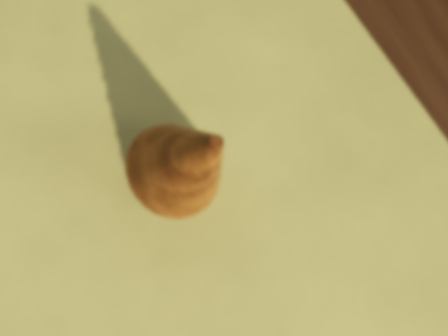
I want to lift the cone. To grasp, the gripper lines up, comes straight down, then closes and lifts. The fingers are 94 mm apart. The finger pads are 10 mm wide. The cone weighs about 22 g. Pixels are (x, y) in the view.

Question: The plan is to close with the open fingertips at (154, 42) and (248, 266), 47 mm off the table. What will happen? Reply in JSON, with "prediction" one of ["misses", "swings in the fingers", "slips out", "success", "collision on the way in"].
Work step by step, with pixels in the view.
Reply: Way in: clear.
The fingers overlap it by 22 mm from their tips.
Width at the pads: 16 mm
Once gripped, the pads press on it about 15° from head-on.
Weight: about 22 g
Center of mass: (183, 163), 1 mm horizontally from the middle of where it's gripped
The pads can hold that.
Answer: {"prediction": "success"}
